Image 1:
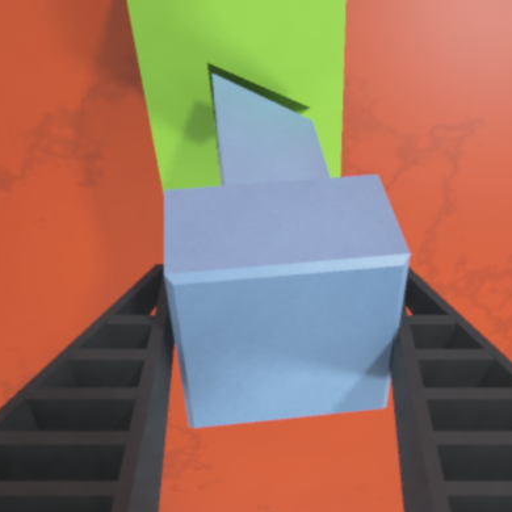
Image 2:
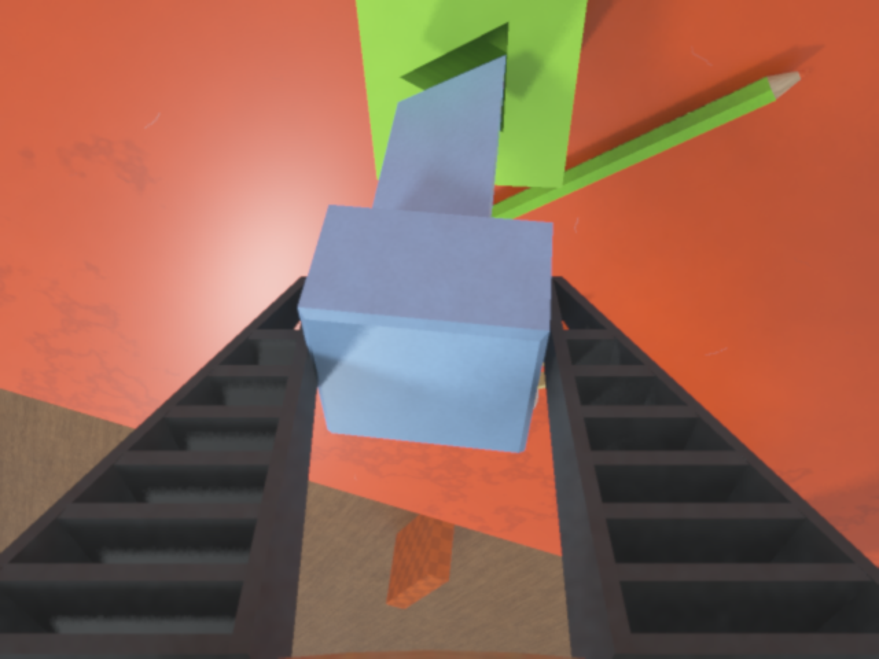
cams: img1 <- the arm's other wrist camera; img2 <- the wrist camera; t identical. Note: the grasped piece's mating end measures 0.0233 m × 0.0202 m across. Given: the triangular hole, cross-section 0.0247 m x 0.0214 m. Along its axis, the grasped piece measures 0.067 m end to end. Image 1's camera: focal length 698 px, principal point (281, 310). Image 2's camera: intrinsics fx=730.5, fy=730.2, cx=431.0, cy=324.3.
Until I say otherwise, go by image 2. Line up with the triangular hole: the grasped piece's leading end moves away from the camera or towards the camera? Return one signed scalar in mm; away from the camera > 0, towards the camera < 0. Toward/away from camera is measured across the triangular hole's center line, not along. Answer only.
-1.4
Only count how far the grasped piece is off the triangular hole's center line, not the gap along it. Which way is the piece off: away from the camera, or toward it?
away
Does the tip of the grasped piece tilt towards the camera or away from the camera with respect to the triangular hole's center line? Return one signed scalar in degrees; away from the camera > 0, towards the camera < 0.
-2
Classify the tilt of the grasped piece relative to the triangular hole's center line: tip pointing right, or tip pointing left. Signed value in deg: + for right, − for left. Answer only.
0
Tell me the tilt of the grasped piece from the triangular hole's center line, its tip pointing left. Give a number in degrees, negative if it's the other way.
0
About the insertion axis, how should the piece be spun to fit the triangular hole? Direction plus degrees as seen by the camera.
CCW 2°
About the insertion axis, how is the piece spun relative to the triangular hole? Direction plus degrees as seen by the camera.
CW 2°
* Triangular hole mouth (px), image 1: (245, 113)
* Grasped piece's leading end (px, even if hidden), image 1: (248, 121)
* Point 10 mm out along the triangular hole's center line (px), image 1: (249, 138)
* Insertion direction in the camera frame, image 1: [-0.11, -0.71, 0.70]
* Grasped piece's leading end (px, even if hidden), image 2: (467, 103)
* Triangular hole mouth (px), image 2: (470, 79)
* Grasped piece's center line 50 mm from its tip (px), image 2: (436, 301)
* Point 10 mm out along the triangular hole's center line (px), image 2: (465, 109)
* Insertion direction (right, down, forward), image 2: [0.11, -0.77, 0.62]
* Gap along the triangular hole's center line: 6.0 mm
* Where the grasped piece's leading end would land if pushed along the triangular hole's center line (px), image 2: (469, 85)
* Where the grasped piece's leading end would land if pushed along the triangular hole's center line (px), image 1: (245, 107)
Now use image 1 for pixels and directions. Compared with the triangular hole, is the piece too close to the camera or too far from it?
Too close
